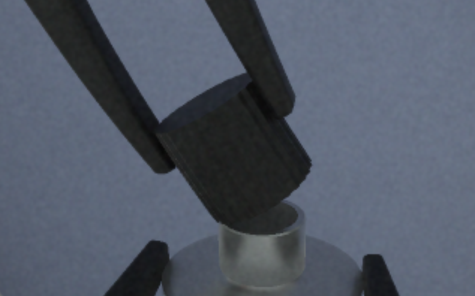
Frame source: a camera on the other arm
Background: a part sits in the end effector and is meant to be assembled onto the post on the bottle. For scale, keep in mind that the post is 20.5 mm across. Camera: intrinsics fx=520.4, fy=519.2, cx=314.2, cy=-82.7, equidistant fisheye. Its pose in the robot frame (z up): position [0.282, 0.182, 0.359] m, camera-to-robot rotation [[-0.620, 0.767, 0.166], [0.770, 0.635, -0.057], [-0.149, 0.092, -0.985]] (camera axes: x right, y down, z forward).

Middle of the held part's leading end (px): (261, 188)
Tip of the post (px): (261, 214)
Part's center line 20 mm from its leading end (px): (214, 118)
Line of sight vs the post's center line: 61.3°
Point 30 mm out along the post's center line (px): (261, 95)
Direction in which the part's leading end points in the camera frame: [0.50, 0.87, -0.03]
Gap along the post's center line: 7.0 mm
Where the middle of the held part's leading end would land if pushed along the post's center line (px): (261, 214)
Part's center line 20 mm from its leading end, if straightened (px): (261, 107)
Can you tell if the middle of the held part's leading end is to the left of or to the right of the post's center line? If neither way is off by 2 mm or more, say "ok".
ok
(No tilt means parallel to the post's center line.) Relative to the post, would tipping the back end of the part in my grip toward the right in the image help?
Yes
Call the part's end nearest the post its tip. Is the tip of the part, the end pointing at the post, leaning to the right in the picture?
Yes
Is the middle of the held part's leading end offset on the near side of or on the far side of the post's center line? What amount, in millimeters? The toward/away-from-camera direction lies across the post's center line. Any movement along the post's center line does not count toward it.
Far side, 0.3 mm
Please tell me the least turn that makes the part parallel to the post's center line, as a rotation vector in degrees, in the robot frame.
[8, -2, -30]
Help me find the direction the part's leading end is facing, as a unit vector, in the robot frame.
[0.35, 0.94, 0.03]
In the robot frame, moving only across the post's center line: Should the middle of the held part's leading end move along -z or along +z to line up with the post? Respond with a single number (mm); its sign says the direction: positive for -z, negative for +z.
-0.3
